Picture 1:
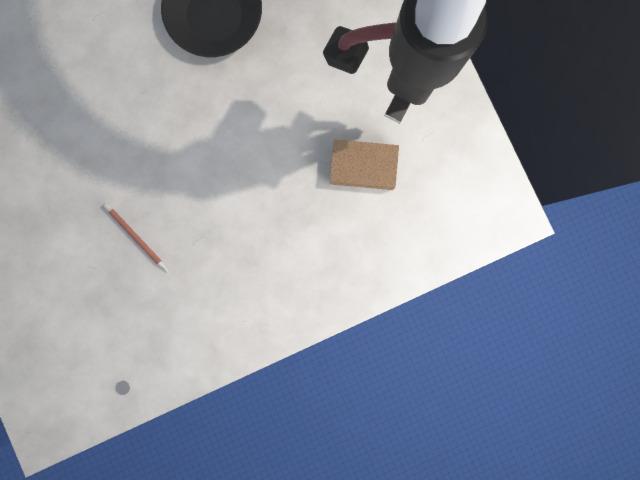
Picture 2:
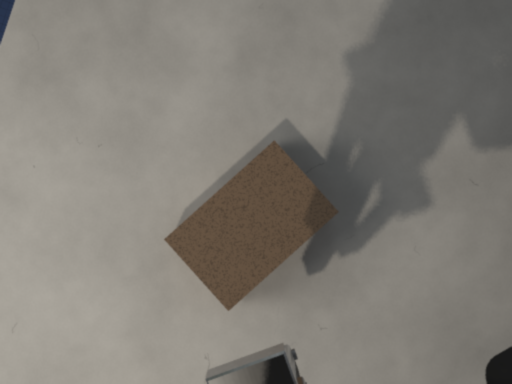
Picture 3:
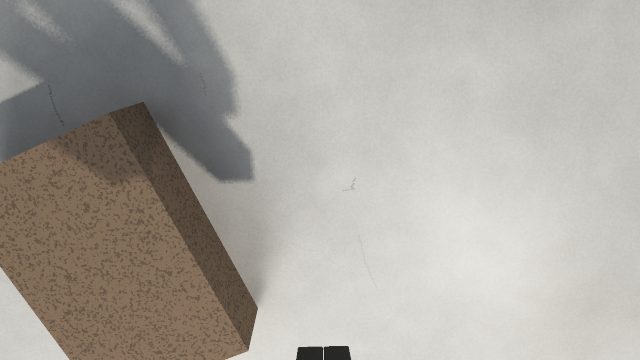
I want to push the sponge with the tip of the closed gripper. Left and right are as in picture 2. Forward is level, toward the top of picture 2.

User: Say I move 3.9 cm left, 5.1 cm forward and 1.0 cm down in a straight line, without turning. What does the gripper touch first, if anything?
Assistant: Nothing
